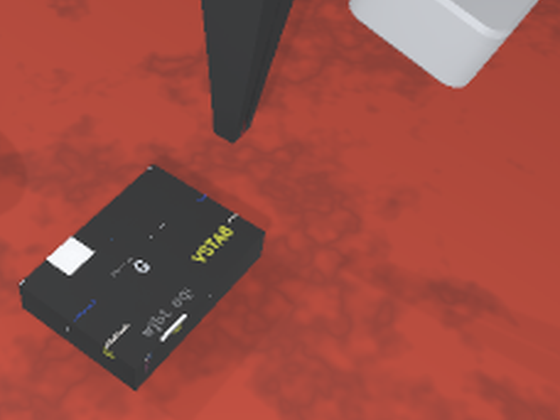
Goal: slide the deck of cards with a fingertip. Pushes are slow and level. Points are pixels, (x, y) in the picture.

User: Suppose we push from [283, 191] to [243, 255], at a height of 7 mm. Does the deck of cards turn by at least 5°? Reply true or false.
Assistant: true
